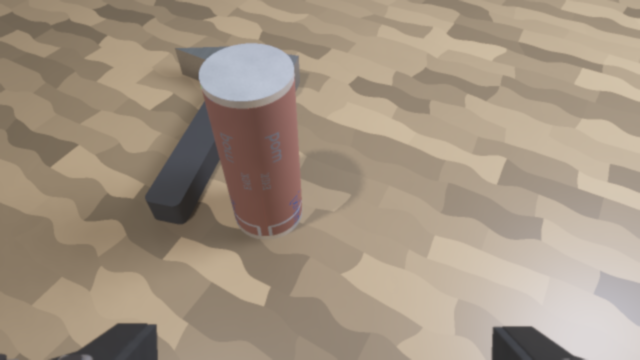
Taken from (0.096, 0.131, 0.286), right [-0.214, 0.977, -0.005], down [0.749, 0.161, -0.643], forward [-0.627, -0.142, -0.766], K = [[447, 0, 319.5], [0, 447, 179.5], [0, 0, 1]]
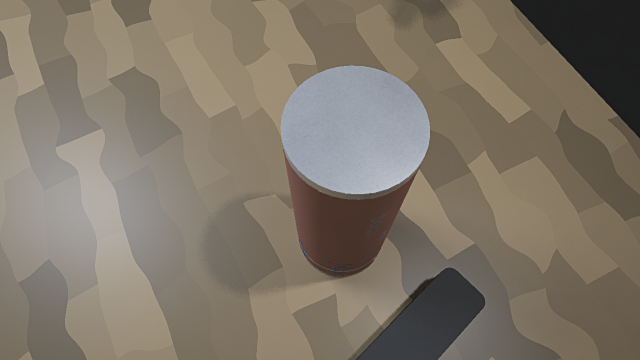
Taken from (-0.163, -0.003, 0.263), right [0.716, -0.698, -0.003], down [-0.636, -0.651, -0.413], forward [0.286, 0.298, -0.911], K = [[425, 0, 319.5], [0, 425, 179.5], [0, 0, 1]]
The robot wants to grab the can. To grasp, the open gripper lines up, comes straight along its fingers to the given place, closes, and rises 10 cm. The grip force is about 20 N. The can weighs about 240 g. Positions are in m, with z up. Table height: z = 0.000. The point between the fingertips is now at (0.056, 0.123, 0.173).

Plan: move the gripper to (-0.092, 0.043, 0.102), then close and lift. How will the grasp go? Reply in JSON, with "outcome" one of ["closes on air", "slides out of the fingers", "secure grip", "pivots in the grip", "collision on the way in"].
{"outcome": "secure grip"}

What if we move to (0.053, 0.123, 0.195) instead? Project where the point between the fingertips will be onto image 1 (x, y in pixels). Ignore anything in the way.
(327, 295)

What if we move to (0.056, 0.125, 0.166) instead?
(329, 356)
